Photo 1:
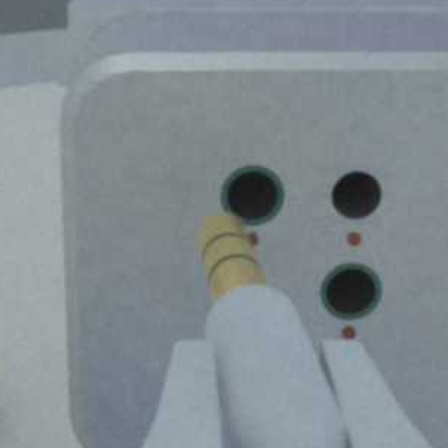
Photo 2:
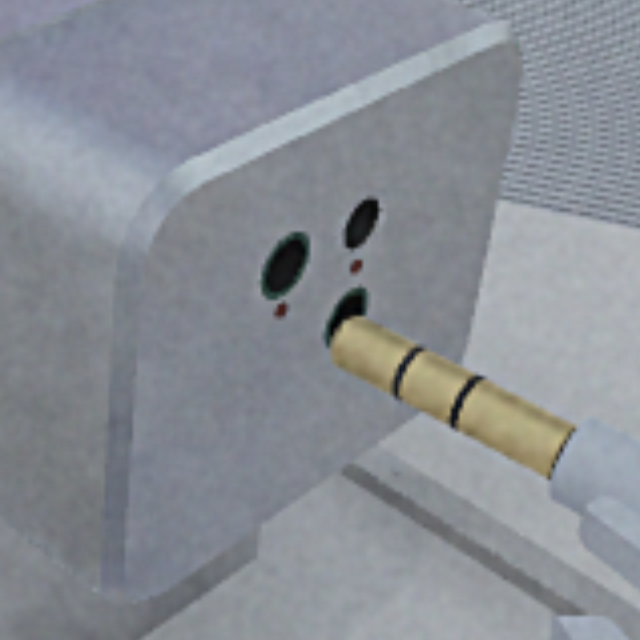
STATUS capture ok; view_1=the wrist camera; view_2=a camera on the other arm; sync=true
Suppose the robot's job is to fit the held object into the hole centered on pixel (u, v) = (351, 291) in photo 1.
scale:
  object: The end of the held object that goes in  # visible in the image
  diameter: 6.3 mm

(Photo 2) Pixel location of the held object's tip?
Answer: [341, 337]
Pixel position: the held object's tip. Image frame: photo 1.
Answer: [220, 233]
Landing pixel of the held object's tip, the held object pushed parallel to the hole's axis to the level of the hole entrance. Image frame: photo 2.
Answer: [256, 287]
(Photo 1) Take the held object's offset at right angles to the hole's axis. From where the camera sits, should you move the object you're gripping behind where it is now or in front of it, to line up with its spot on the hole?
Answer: Behind
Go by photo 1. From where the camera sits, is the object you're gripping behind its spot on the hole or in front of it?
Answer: In front
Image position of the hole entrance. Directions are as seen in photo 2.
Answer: [346, 317]
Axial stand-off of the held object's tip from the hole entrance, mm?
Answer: 12.7 mm
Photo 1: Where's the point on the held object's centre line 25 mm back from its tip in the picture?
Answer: [245, 309]
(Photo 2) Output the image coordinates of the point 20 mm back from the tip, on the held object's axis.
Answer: [493, 416]
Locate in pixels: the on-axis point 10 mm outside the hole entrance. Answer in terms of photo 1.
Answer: [363, 320]
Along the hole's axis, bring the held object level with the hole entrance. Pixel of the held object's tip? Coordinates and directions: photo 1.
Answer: [215, 202]
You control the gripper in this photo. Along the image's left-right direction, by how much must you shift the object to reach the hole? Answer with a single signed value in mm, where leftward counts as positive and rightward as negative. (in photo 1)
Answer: -14.6 mm
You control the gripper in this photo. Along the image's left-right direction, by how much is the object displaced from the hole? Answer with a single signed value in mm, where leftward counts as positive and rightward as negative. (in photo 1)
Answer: +14.6 mm
